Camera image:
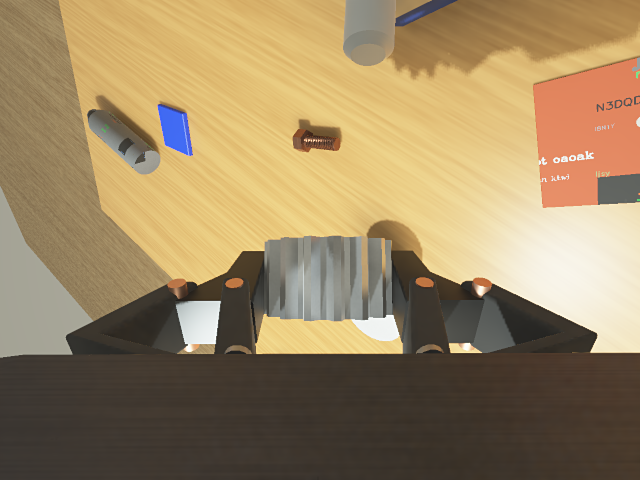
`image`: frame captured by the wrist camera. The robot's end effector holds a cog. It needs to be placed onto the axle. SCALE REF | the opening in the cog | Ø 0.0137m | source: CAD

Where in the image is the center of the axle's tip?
(367, 55)
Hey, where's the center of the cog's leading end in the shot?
(327, 242)
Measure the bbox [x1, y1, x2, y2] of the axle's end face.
[350, 43, 385, 66]
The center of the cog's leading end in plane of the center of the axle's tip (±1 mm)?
no
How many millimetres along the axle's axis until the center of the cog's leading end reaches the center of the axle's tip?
46 mm
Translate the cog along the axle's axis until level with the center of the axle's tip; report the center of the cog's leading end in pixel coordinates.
(335, 105)
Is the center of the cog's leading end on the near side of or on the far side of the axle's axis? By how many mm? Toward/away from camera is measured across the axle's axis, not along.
far side, 26 mm
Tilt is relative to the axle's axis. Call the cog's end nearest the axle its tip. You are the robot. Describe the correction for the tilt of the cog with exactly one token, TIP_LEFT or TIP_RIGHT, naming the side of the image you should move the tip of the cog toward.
TIP_RIGHT
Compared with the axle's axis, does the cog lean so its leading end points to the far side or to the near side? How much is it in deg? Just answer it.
0°
